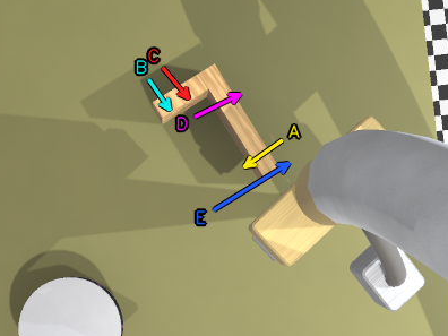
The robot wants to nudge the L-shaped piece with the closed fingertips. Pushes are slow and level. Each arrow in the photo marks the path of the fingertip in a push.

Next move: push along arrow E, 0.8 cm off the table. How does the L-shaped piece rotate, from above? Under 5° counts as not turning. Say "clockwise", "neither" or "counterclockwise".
counterclockwise

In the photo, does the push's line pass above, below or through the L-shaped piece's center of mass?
Below it

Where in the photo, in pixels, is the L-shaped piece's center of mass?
(220, 117)

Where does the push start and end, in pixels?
From (214, 209) to (288, 163)
